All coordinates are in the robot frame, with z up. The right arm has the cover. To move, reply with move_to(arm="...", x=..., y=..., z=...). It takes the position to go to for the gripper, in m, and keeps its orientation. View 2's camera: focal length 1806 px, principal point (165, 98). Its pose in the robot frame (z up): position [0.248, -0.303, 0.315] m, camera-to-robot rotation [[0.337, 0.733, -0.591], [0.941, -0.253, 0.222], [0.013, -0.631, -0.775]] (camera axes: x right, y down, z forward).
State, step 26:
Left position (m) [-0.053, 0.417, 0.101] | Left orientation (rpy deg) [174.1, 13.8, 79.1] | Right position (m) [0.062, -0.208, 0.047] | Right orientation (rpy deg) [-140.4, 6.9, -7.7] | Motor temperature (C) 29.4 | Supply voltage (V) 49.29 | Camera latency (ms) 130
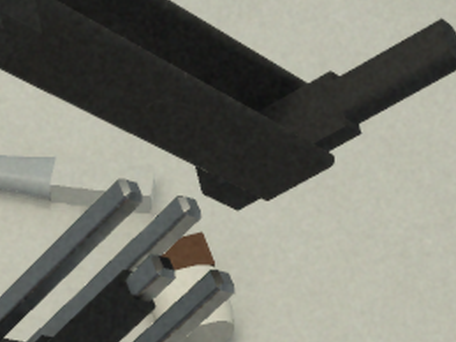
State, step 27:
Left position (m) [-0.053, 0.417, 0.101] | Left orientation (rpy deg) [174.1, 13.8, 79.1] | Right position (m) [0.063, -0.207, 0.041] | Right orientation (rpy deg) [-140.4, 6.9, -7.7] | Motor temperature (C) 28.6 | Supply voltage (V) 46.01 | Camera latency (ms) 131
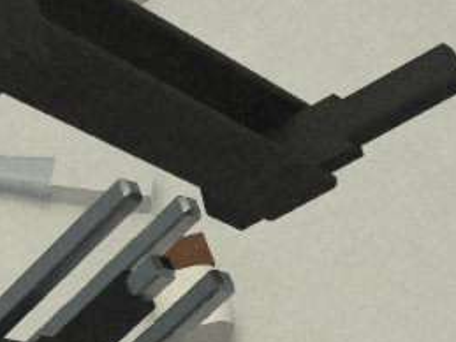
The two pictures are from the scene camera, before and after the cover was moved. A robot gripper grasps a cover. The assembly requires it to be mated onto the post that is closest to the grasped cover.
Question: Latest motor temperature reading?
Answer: 28.6 C
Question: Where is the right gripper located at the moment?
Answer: [0.063, -0.207, 0.041]
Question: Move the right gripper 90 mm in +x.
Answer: move_to(arm="right", x=0.153, y=-0.207, z=0.041)
